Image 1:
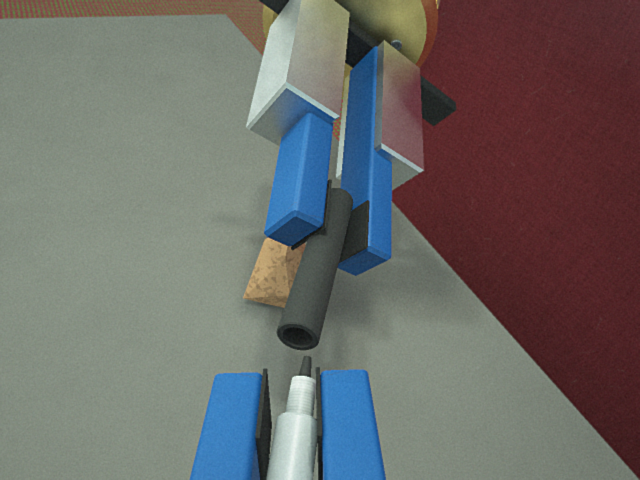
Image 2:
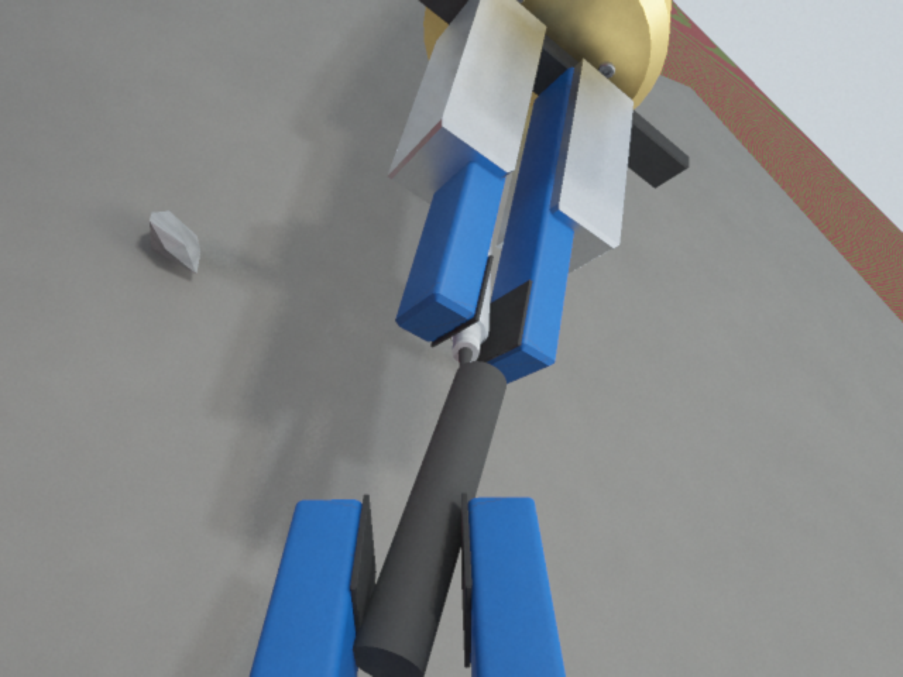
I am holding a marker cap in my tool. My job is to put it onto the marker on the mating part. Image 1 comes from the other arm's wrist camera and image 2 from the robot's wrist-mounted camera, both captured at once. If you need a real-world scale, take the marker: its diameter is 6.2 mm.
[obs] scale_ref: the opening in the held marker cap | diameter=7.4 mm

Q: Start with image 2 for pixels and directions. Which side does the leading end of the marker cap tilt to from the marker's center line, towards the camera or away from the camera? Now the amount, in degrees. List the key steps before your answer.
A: If it were straight, the marker cap would be seen about 37° from end-on
It's seen about 45° from end-on
Its back end leans 45 - 37 = 8° away from the camera, so its leading end points towards the camera
Final answer: 8 degrees towards
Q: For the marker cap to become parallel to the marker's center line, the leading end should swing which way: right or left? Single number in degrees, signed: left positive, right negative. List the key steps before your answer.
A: Leading end at (481, 380)
50 mm back along its center line: (400, 623)
If it were straight, that would be at (469, 608)
The difference has a component of 68.7 px left
At about 7.42 px/mm, that's 68.7 / 7.42 = 9.3 mm
Its back end leans asin(9.3 / 50) = 11° that way, so its leading end points right
Final answer: 11
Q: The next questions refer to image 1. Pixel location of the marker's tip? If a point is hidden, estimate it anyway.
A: (307, 357)
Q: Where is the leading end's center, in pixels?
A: (297, 337)
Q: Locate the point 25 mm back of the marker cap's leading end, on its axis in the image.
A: (318, 265)
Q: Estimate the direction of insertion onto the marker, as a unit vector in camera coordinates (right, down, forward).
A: [-0.12, 0.79, -0.60]
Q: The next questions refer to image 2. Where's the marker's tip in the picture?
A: (464, 368)
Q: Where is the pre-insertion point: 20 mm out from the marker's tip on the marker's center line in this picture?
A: (458, 434)
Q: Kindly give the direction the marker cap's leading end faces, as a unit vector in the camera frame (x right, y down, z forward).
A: [0.26, -0.63, 0.74]
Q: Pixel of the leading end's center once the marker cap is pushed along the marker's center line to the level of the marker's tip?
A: (481, 369)
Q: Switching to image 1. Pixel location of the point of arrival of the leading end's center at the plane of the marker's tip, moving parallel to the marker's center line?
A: (295, 352)
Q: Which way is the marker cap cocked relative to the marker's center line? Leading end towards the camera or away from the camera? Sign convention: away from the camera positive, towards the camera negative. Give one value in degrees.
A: -12
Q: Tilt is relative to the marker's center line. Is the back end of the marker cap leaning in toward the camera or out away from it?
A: away
